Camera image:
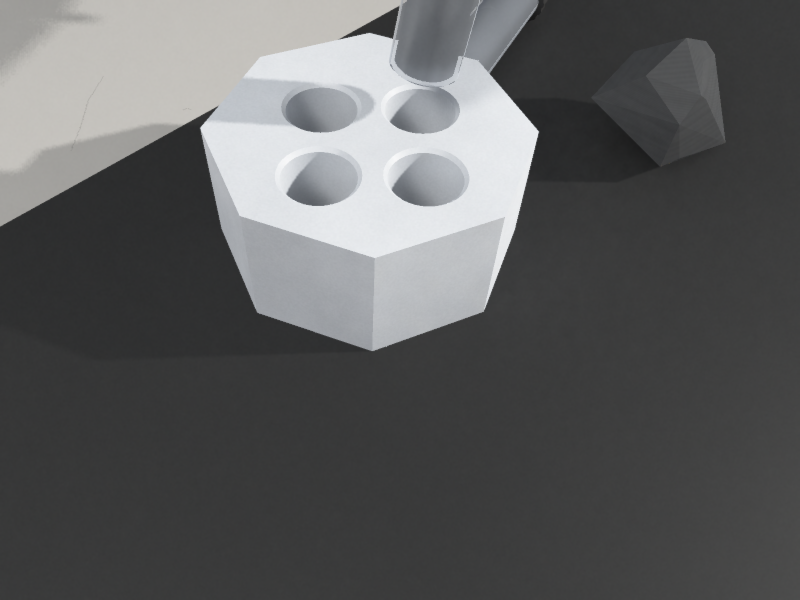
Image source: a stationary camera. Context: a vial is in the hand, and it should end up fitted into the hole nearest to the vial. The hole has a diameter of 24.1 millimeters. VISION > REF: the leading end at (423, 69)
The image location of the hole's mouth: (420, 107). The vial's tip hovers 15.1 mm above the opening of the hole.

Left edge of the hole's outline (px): (384, 104)
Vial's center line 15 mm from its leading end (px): (434, 25)
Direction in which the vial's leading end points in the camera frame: [-0.20, 0.67, 0.71]
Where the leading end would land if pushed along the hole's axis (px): (420, 107)
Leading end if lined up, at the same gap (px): (423, 69)
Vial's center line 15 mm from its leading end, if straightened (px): (426, 27)
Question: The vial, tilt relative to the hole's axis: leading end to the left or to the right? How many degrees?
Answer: Left, 8 degrees
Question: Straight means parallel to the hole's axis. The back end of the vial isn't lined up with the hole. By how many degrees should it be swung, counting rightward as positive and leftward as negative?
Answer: -8°
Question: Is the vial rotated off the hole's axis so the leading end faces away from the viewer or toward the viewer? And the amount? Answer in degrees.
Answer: Toward, 6 degrees
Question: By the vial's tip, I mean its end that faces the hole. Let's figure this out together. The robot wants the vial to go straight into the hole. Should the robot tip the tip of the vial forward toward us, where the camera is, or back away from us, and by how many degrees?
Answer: Back away from us, 6 degrees.
